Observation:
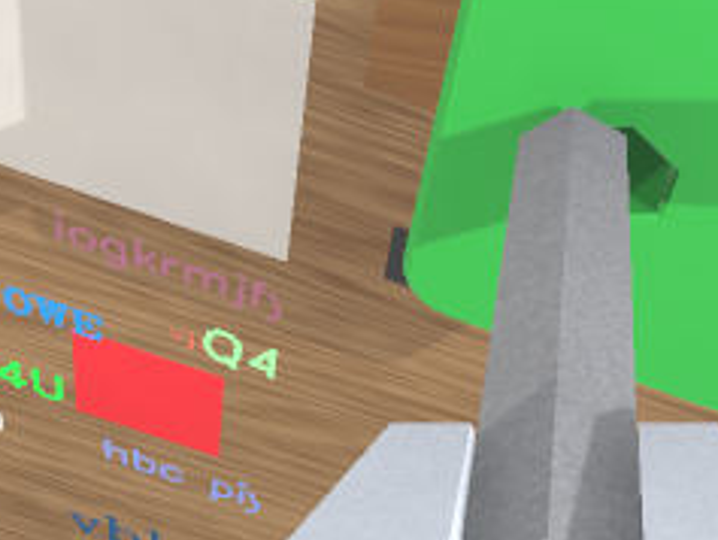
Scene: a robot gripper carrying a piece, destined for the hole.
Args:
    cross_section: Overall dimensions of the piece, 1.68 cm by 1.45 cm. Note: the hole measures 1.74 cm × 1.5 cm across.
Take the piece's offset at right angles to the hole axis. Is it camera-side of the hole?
Yes.
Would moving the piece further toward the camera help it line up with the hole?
No
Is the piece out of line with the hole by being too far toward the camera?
Yes
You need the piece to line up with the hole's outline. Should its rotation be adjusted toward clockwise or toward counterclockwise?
It should be adjusted toward clockwise.
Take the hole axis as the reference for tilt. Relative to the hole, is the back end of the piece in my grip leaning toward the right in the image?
Yes
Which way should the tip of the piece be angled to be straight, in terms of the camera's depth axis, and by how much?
Toward the camera, 21°
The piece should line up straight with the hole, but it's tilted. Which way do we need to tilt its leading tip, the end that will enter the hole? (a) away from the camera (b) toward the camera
b
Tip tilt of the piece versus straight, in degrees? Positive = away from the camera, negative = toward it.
+21°
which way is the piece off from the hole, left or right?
left
